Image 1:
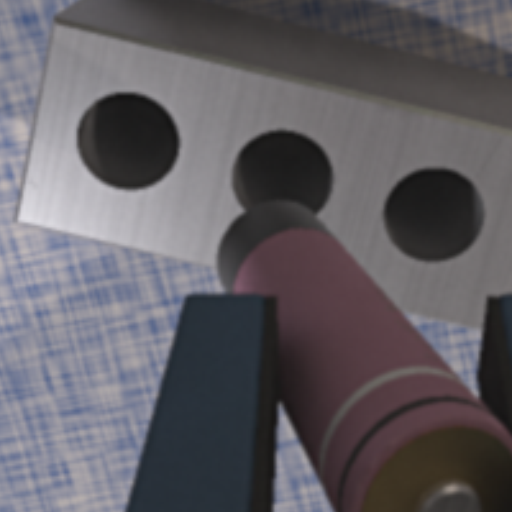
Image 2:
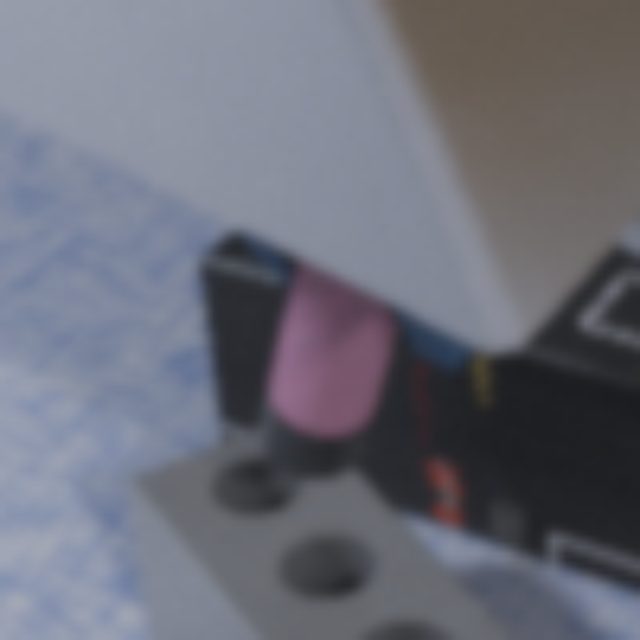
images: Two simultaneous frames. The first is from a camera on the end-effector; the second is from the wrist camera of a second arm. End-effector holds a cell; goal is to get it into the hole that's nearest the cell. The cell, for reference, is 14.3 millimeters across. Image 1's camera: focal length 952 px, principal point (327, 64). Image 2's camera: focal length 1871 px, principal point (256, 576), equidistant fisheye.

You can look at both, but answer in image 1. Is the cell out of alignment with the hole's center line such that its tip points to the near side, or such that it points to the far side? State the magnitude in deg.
5° to the far side
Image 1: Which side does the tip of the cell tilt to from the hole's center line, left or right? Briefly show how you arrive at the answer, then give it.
Tip at (273, 255)
30 mm back along its center line: (353, 374)
If it were straight, that would be at (255, 395)
The difference has a component of 95.5 px right
At about 10.87 px/mm, that's 95.5 / 10.87 = 8.8 mm
Its tail end leans asin(8.8 / 30) = 17° that way, so its tip points left
=> left
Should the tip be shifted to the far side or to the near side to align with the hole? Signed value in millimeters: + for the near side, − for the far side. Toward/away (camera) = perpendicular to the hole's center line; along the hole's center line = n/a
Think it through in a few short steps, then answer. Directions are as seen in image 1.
Image 1: tip at (273, 255), hole at (282, 178)
Image 2: tip at (310, 444), hole at (327, 565)
Let g be the gap along the axis, d the offset away from image 1's camera, and s the offset to the right in image 1
s ≈ 0.1 mm
In image 1 it looks 9.3 mm out along the axis: 0.35 g + 0.94 d = 9.3
In image 2 it looks 17.2 mm out along the axis: 0.75 g - 0.35 d - 0.56 s = 17.2
Solving: g = 23.5 mm, d = 1.1 mm
=> 1.1
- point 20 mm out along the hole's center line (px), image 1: (275, 234)
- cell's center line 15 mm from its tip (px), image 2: (328, 371)
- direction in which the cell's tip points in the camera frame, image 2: [-0.14, 0.60, 0.79]
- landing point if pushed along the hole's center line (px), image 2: (321, 569)
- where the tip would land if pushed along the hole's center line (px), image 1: (282, 186)
